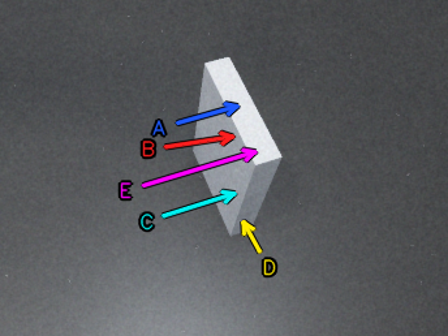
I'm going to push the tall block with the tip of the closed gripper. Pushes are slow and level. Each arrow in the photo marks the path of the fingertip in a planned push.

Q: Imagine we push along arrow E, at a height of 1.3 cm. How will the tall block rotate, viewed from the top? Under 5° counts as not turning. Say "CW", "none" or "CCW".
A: CW

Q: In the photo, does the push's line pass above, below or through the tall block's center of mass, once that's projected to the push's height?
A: Above it

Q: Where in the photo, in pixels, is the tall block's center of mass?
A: (229, 153)

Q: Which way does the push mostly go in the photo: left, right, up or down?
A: right

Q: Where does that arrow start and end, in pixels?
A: From (143, 185) to (254, 152)
